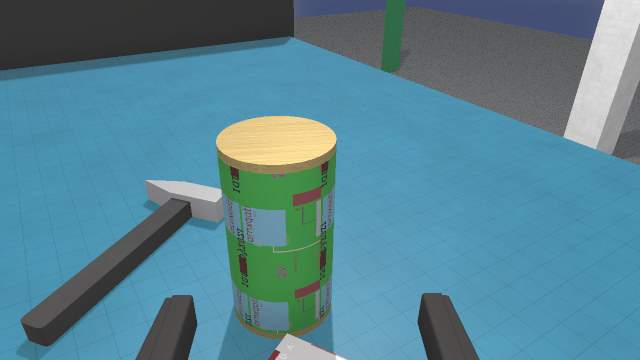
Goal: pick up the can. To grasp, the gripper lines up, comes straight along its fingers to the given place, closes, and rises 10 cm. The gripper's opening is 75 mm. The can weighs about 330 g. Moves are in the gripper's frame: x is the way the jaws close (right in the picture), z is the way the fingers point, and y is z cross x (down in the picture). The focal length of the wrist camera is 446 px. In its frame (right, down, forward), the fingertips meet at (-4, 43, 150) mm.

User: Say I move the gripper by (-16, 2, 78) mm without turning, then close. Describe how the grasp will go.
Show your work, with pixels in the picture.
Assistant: Open fingertips: (198, 193) and (352, 193)
Their height above the table: 110 mm
Way in: clear.
Between the pads: nothing. They close 7 mm short of it.
Answer: The fingers miss it, and close on air.

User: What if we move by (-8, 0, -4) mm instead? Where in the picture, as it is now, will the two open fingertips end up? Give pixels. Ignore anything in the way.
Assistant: (169, 319) and (398, 317)
